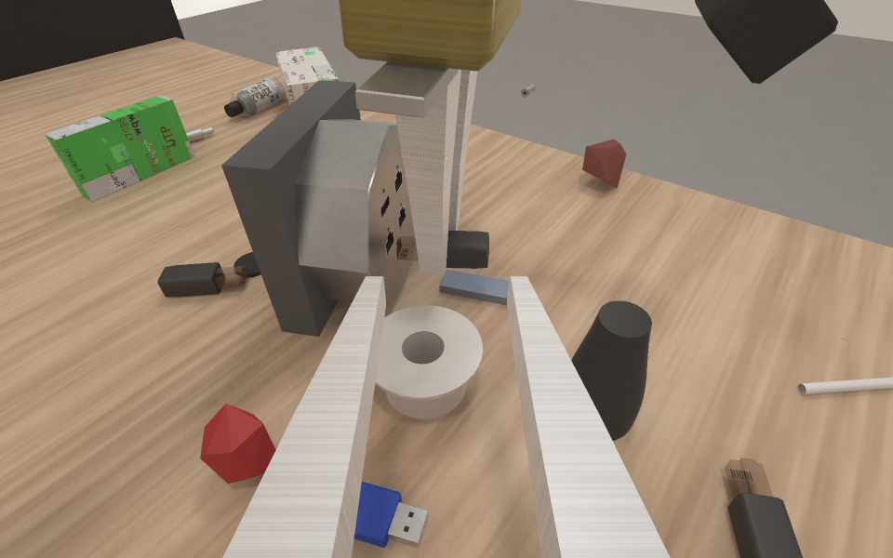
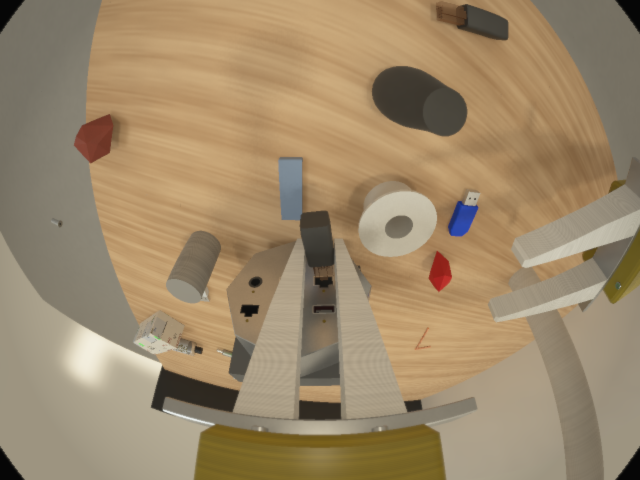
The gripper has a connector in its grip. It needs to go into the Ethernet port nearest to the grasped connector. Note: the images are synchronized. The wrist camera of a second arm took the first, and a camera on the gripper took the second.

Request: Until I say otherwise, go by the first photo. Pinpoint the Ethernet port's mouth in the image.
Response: (389, 242)

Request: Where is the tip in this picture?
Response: (398, 248)

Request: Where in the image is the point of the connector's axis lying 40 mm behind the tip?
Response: (477, 249)

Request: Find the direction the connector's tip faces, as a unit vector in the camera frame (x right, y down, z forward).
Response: [-0.99, -0.03, 0.15]

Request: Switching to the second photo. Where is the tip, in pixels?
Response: (324, 273)

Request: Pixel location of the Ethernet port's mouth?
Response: (323, 280)

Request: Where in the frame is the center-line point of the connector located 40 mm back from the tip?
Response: (315, 227)

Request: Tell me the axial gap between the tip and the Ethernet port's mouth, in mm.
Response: 4.8 mm

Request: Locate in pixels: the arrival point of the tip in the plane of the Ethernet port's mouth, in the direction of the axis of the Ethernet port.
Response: (324, 278)

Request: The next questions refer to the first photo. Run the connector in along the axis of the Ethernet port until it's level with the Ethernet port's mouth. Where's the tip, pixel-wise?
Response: (389, 247)

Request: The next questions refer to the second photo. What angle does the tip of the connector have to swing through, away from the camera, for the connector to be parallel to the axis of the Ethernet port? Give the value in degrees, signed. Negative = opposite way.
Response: -3

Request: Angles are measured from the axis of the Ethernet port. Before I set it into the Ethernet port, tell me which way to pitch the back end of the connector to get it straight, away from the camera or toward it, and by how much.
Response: Away from the camera by 3°

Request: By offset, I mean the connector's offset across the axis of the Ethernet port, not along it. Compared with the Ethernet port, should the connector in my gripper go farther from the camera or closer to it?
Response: It should go closer to the camera.

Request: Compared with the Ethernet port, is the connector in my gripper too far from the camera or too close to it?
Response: It's too far from the camera.

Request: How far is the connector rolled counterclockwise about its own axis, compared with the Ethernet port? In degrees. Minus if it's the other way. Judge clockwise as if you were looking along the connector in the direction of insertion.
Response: 0

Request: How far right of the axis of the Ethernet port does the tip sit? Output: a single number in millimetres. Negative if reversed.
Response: 0.7
